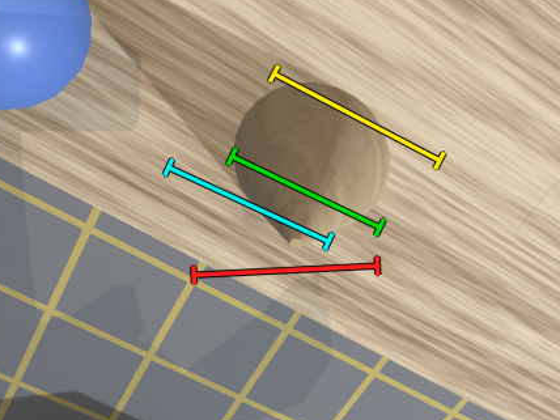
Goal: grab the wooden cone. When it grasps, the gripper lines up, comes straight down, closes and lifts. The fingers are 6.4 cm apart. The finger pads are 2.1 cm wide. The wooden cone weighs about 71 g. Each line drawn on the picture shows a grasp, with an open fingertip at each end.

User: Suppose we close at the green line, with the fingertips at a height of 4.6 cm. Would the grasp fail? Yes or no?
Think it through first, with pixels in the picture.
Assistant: Open fingertips: (232, 156) and (379, 227)
Way in: clear.
The fingers overlap it by 3.9 cm from their tips.
Width at the pads: 3.3 cm
Once gripped, the pads press on it about 20° from head-on.
Weight: about 71 g
Center of mass: (308, 179), 0.3 cm horizontally from the middle of where it's gripped
The pads can hold that.
Answer: No
